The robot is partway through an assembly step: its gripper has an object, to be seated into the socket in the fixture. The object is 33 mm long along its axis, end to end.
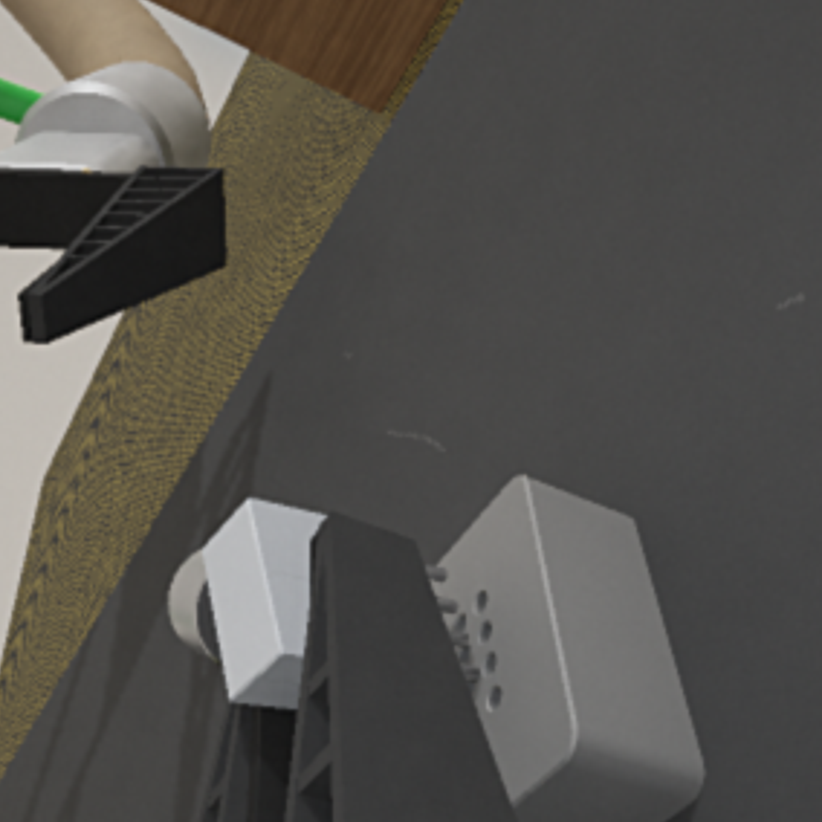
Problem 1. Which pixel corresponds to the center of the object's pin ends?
(446, 633)
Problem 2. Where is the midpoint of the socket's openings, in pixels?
(475, 659)
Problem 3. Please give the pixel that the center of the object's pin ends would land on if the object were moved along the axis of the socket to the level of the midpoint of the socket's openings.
(463, 638)
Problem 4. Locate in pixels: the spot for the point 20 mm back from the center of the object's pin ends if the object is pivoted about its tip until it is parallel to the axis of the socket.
(312, 589)
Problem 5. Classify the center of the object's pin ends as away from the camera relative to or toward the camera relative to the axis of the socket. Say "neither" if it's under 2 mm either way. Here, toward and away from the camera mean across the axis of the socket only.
Away
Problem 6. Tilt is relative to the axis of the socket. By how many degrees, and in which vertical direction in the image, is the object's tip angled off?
6° up
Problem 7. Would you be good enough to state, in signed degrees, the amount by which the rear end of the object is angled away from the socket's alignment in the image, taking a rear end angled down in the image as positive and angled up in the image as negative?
+6°
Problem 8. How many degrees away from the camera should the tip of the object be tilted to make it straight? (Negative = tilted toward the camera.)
-15°
